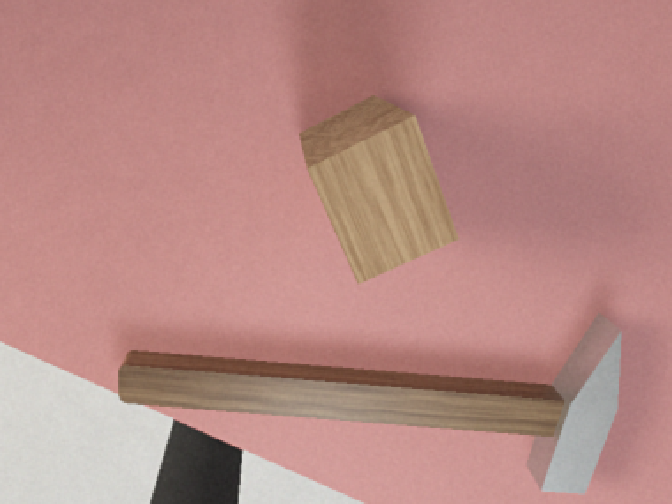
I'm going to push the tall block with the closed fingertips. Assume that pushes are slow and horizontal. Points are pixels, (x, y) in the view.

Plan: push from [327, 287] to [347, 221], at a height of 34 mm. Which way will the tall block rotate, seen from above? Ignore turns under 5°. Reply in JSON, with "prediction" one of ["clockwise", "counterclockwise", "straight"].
{"prediction": "straight"}
